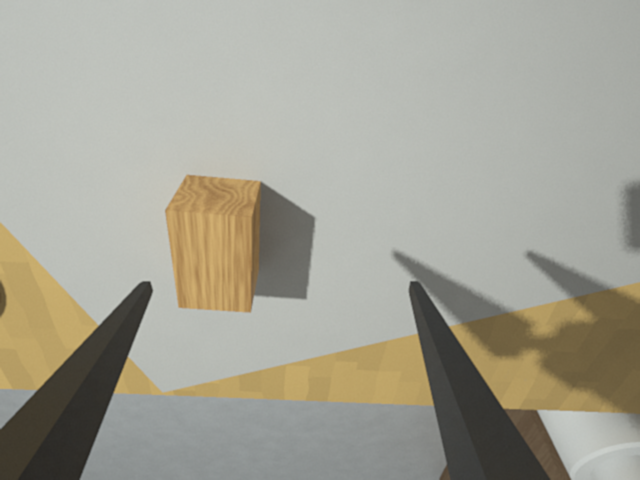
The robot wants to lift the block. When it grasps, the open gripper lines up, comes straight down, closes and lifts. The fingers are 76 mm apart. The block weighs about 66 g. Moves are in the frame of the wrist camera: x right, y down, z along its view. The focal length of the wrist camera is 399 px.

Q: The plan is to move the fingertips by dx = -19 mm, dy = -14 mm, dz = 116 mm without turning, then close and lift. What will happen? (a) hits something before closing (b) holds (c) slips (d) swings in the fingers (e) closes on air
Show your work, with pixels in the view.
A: Open fingertips: [202, 238] and [332, 238]
Their height above the table: 16 mm
Way in: a finger hits the block at [192, 267].
Answer: a
